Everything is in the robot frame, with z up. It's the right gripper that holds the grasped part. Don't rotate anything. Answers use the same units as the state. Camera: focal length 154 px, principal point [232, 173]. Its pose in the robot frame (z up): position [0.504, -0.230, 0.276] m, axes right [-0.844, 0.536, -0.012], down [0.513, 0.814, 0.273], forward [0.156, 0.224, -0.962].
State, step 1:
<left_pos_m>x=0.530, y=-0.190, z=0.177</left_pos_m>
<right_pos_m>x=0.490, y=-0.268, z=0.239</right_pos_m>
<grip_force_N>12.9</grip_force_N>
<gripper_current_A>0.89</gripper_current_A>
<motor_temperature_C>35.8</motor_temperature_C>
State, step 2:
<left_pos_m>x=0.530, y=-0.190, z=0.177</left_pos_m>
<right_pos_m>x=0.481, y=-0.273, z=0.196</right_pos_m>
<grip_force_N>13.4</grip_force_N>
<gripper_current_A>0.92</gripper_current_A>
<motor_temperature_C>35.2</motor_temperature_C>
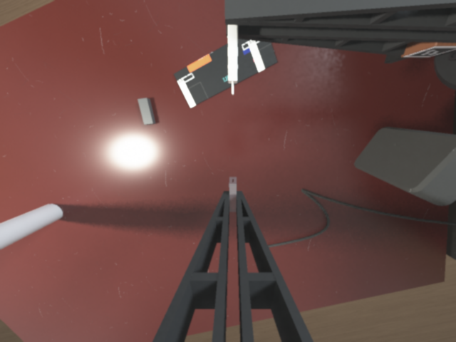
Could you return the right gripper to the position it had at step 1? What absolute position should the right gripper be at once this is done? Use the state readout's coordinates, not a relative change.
x=0.490, y=-0.268, z=0.239
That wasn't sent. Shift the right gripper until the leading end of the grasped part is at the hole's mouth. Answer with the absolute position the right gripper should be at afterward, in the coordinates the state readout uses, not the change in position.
x=0.507, y=-0.232, z=0.185
